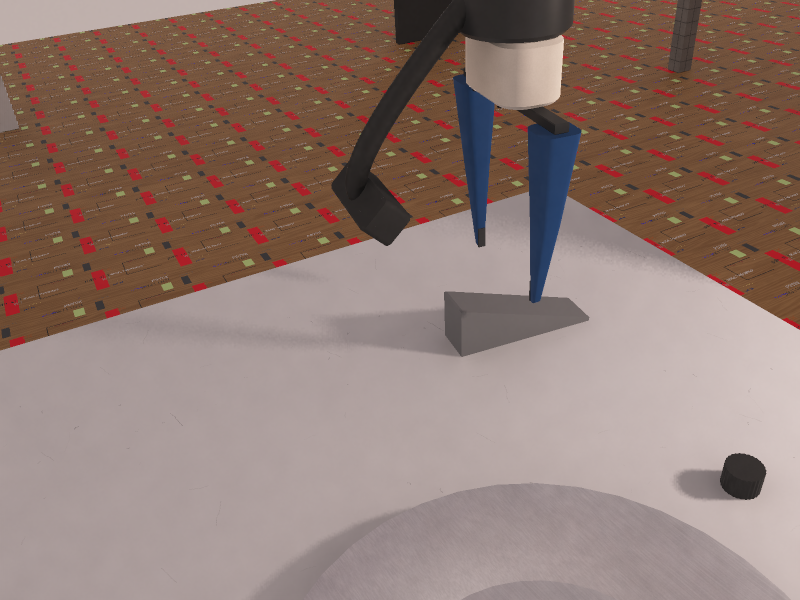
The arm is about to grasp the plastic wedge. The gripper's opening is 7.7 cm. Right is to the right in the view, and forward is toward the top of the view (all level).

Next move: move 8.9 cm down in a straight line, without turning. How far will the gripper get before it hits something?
About 5.6 cm
